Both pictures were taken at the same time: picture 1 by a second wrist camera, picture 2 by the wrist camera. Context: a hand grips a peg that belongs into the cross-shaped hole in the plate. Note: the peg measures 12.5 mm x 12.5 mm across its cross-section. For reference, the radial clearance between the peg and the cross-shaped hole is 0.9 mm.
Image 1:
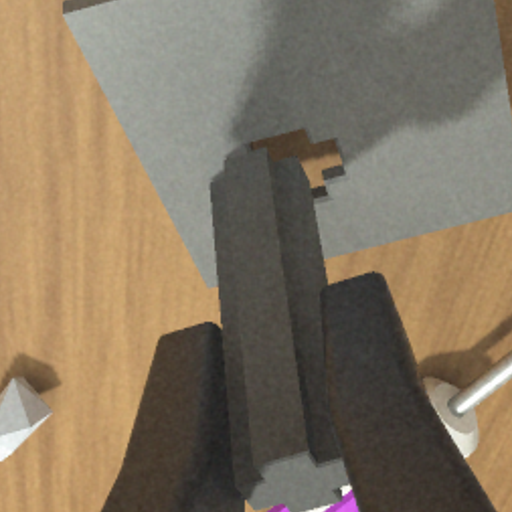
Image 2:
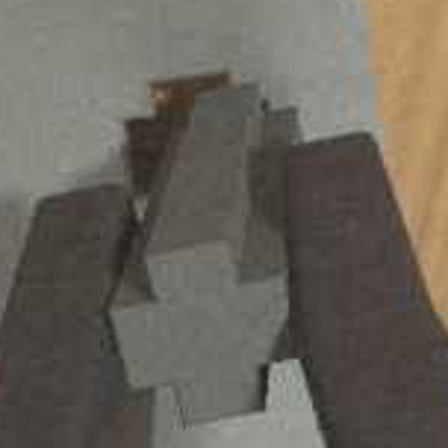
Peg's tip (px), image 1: (259, 180)
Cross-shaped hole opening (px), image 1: (290, 172)
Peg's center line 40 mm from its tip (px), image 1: (296, 456)
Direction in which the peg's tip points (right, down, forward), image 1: [-0.13, -0.66, 0.74]
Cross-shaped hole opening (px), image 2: (198, 150)
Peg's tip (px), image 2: (241, 147)
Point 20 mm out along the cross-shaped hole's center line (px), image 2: (179, 223)
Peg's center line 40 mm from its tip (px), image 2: (208, 316)
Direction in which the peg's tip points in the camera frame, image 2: [0.06, -0.09, 0.99]
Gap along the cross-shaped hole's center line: 0.2 mm
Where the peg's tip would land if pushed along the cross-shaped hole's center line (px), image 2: (241, 146)
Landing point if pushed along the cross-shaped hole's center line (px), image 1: (259, 179)
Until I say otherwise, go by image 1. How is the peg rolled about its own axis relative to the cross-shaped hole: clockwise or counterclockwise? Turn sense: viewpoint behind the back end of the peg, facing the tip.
Counterclockwise
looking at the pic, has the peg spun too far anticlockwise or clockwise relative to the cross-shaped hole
anticlockwise
